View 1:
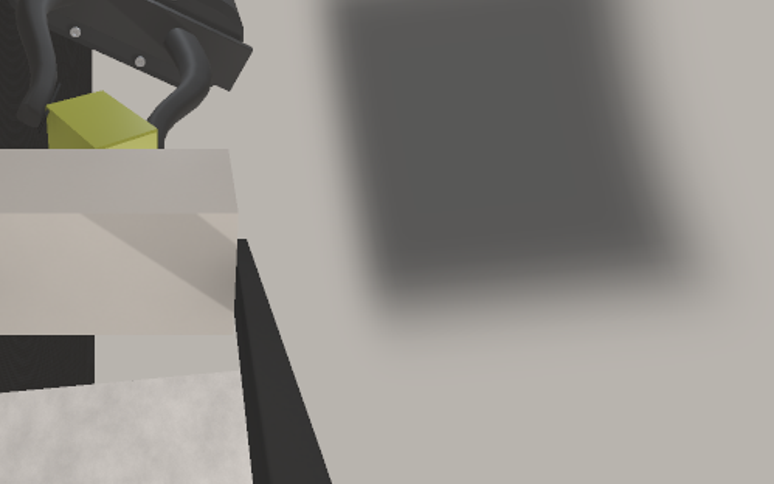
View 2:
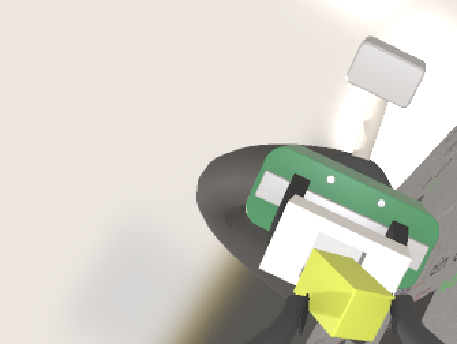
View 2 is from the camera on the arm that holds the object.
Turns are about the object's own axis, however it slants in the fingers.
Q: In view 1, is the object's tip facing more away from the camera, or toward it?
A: Toward
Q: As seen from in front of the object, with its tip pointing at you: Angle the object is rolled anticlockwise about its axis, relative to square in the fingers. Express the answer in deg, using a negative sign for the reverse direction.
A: 30.9
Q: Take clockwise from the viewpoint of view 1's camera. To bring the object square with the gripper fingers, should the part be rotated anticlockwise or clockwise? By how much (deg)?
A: 30.9 deg clockwise
